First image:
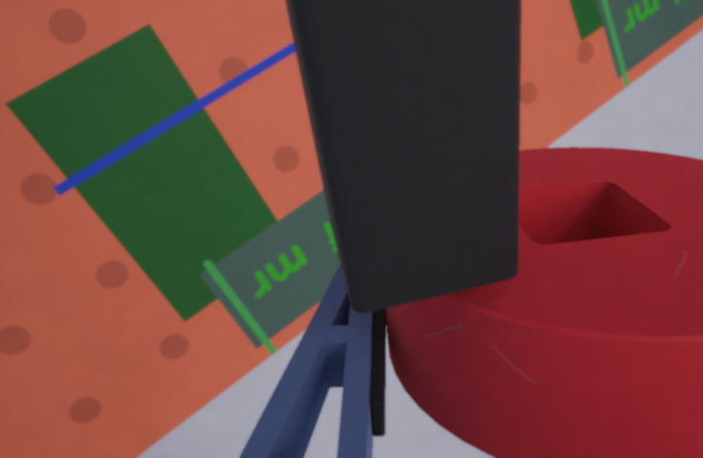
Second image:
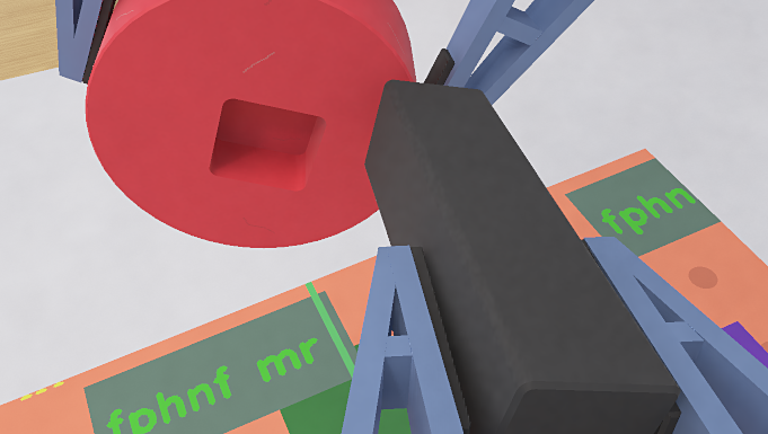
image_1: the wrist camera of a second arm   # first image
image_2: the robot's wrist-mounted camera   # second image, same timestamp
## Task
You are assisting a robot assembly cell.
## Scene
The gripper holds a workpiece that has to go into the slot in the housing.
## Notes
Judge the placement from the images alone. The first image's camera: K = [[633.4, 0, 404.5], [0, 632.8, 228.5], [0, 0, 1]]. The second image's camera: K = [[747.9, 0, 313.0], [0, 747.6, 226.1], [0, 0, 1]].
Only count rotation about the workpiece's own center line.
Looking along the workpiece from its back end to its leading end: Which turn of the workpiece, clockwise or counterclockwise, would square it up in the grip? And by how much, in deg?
11 degrees counterclockwise
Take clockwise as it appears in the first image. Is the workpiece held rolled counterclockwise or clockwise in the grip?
Clockwise
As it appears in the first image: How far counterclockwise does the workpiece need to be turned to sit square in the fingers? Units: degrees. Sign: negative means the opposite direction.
11
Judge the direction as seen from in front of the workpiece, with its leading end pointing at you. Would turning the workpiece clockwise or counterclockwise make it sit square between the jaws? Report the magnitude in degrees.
11 degrees clockwise
